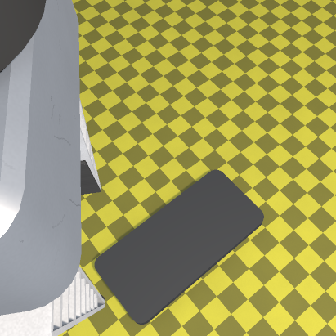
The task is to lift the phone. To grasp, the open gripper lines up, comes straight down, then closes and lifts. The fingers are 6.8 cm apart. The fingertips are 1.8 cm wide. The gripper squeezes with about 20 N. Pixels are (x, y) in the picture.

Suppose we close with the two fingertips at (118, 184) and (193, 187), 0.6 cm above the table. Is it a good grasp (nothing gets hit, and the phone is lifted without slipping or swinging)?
No
